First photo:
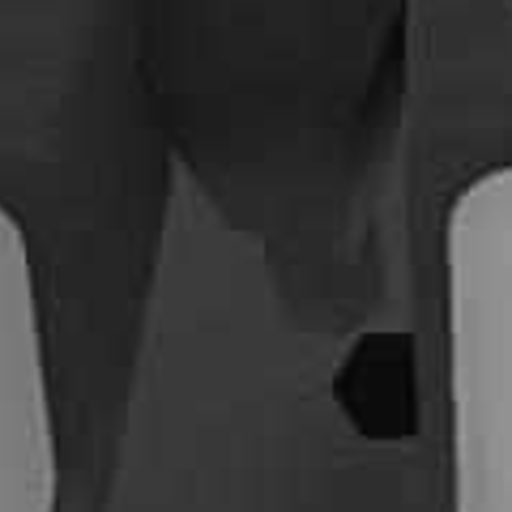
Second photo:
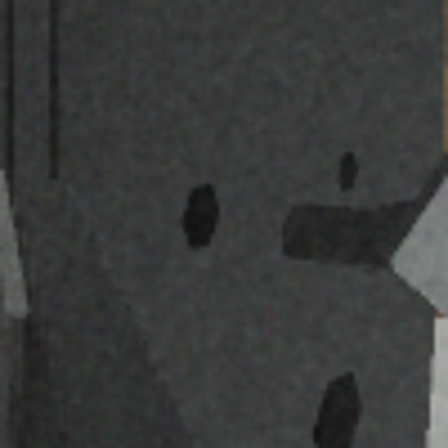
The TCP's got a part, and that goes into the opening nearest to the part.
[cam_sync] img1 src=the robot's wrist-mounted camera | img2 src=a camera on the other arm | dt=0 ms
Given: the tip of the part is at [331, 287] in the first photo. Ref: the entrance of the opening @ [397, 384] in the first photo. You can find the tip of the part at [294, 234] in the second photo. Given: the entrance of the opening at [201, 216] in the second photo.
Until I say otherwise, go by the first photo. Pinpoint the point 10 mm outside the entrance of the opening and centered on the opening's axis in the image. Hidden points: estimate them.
[390, 320]
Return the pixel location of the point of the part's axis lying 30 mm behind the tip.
[284, 58]
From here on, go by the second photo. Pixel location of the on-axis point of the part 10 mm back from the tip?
[363, 239]
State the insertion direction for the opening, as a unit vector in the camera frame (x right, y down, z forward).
[-0.73, -0.04, 0.68]
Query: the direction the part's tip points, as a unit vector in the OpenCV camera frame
[-0.74, 0.00, 0.67]
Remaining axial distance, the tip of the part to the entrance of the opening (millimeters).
12.2 mm
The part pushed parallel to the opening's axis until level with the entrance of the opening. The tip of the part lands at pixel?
[216, 223]
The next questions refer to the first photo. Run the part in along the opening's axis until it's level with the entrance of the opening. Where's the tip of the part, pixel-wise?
[343, 367]
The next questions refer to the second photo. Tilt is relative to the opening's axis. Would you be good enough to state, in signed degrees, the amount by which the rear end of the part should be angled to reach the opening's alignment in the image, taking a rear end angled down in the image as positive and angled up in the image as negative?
+2.9°
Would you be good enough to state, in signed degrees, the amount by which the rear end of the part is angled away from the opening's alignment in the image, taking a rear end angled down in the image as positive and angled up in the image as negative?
-2.9°
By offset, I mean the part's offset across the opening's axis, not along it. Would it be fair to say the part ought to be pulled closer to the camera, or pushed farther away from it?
pulled
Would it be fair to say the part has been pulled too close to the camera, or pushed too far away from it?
pushed
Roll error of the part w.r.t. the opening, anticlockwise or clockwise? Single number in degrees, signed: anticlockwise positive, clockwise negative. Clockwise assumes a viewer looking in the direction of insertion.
-21.7
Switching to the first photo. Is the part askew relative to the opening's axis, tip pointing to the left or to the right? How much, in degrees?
right, 1.4 degrees
